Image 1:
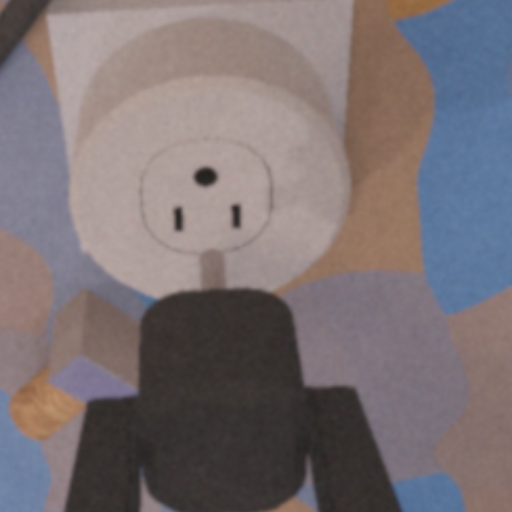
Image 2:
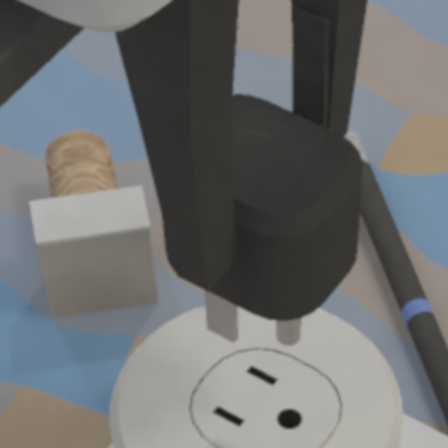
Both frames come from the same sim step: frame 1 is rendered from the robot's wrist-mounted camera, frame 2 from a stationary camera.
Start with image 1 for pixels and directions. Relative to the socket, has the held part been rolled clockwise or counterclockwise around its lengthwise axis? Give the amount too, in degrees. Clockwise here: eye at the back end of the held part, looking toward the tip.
0 degrees
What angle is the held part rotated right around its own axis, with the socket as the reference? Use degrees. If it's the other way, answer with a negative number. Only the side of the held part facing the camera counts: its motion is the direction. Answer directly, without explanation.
0
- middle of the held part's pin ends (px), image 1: x=212, y=279
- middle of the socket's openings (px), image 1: x=206, y=199
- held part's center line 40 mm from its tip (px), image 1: x=223, y=442
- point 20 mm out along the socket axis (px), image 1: x=211, y=258
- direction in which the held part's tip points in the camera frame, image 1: [-0.01, -0.62, 0.78]
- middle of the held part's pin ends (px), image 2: x=263, y=324
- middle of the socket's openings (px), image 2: x=265, y=406
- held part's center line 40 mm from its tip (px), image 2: x=260, y=171
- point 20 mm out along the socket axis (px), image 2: x=264, y=345
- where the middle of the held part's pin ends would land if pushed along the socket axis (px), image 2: x=264, y=406
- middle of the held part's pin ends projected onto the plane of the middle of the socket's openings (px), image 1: x=206, y=200
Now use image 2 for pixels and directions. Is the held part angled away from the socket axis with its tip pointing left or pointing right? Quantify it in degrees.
0 degrees
